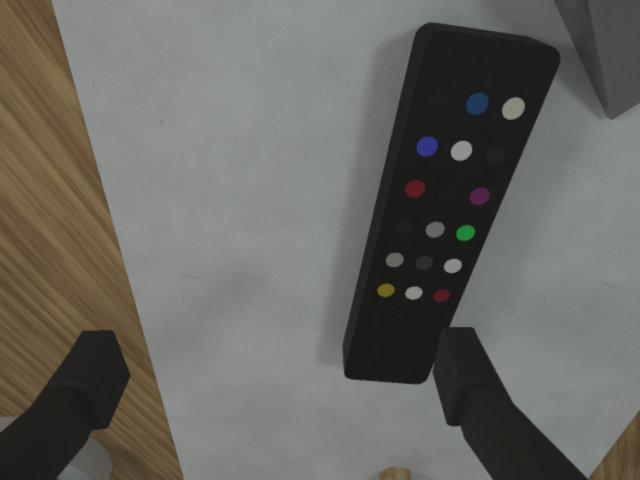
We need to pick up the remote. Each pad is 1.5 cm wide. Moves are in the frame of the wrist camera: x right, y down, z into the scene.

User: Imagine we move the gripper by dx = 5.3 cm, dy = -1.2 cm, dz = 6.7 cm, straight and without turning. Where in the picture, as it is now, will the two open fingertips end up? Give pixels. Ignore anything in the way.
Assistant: (325, 281) and (520, 279)

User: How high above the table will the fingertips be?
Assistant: 1.6 cm

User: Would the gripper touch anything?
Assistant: No
